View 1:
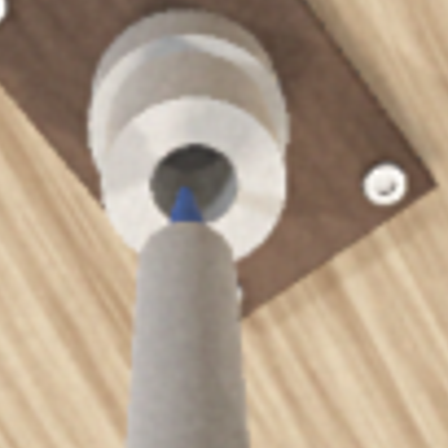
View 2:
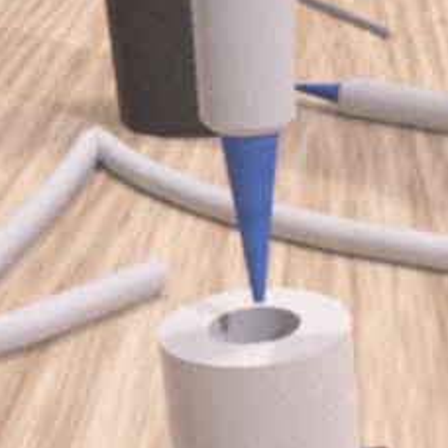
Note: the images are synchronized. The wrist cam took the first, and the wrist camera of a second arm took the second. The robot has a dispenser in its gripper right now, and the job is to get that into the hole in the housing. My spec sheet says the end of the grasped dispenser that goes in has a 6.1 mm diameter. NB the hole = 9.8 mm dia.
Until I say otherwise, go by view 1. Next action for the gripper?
It's lined up and straight, so slide it straight in.
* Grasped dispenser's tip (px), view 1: (185, 192)
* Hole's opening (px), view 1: (194, 185)
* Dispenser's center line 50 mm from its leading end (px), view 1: (187, 418)
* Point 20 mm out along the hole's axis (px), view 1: (201, 253)
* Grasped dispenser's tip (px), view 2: (259, 301)
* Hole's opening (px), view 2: (254, 324)
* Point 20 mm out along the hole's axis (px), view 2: (237, 143)
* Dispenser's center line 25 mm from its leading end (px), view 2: (245, 66)
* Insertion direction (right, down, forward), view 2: [0.02, 0.92, 0.40]
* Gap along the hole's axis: 3.0 mm
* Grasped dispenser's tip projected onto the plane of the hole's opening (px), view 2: (261, 327)
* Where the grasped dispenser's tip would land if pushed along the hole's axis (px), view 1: (185, 182)
